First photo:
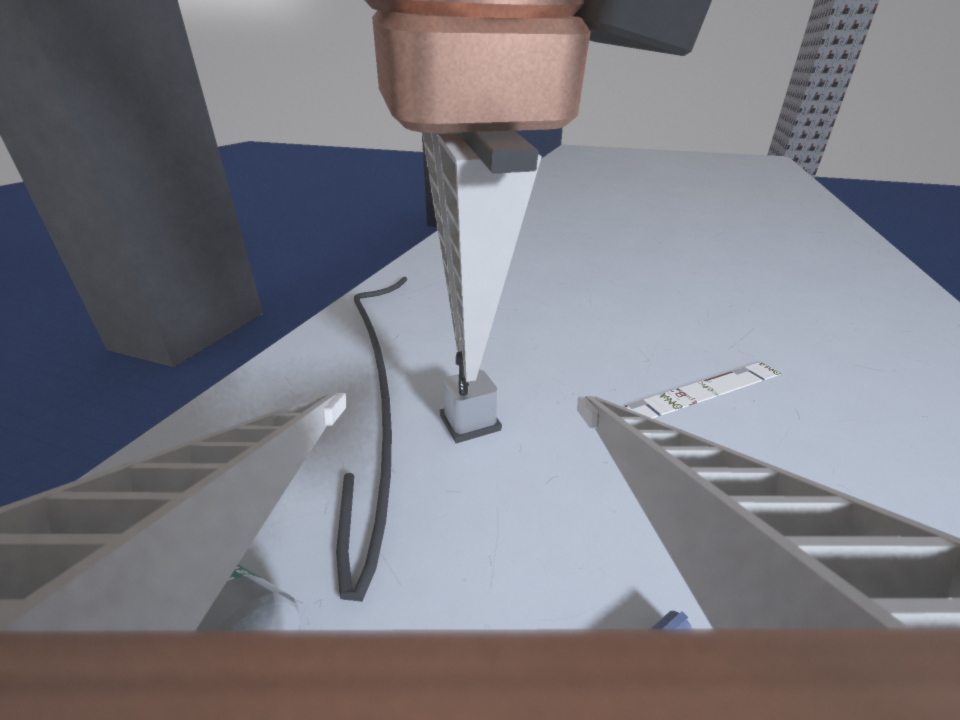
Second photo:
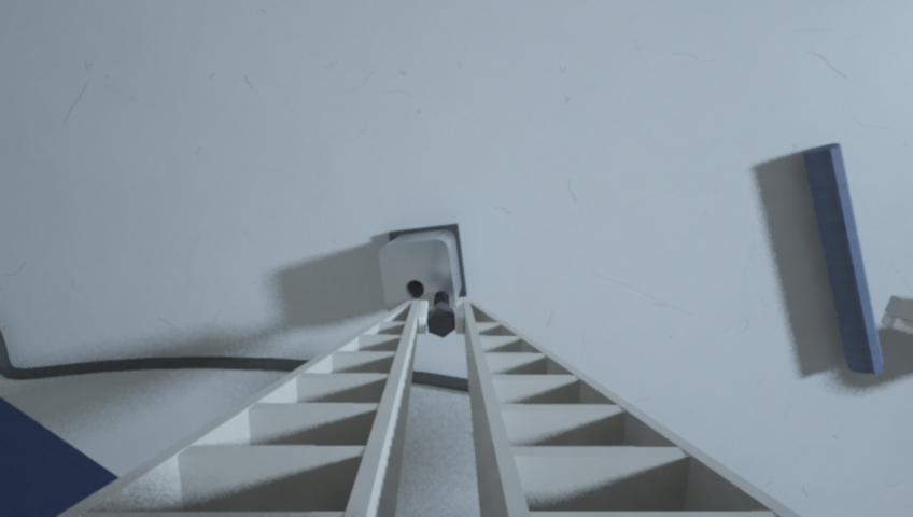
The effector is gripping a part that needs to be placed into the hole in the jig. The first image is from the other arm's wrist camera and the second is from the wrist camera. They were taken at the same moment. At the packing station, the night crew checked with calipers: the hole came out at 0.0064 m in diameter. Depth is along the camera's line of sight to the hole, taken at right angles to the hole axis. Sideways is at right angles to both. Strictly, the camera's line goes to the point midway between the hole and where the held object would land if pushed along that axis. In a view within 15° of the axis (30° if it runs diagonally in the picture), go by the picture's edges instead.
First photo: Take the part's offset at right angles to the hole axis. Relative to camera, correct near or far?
Far

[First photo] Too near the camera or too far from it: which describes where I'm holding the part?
Too near the camera.

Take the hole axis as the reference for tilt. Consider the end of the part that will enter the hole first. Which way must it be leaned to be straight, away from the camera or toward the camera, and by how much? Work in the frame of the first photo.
Toward the camera, 7°

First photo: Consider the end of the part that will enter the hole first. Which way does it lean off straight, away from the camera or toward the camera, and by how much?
Away from the camera, 7°

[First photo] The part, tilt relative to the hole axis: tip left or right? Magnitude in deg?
1° left
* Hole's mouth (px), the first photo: (463, 384)
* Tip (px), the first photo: (463, 392)
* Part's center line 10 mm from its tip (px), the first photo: (463, 378)
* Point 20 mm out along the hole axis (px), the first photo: (462, 353)
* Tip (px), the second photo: (441, 297)
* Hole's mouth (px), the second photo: (414, 289)
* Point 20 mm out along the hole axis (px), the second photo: (402, 306)
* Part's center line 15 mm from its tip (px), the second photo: (441, 311)
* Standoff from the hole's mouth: 1 mm
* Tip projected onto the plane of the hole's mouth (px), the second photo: (442, 296)
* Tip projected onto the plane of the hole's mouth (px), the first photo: (463, 394)
